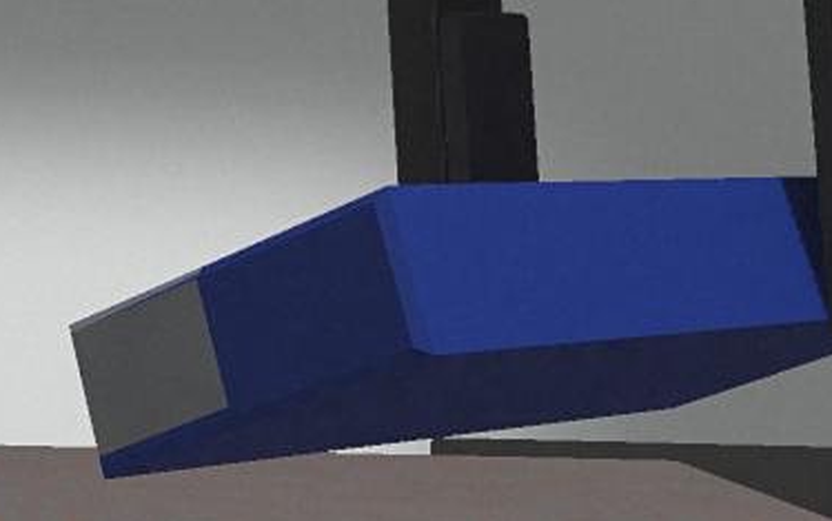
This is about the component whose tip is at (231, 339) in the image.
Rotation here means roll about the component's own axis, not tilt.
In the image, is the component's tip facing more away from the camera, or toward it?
Toward
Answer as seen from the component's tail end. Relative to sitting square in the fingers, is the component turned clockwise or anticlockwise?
Clockwise
